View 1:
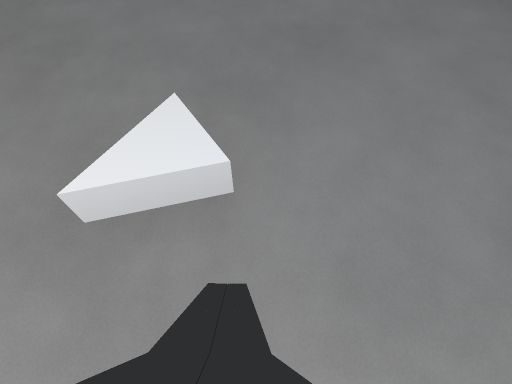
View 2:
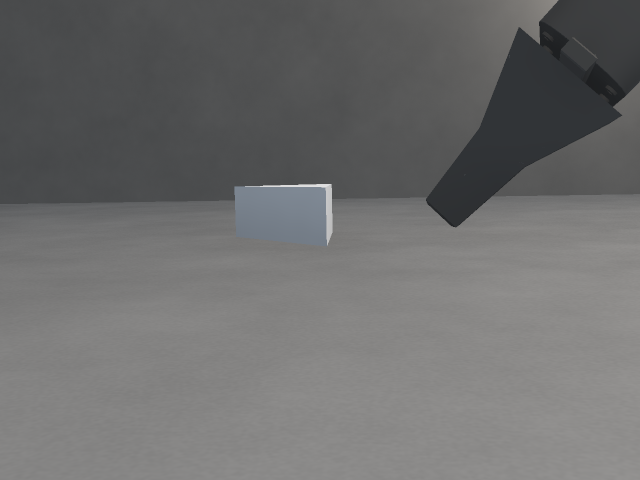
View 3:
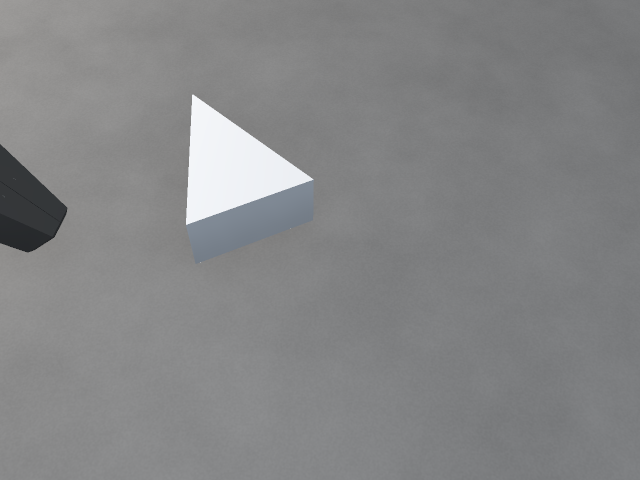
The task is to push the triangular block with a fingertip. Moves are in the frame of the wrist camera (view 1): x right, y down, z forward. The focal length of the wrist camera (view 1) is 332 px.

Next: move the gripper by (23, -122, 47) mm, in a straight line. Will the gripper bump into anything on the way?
No

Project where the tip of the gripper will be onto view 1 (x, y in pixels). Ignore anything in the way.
(285, 9)
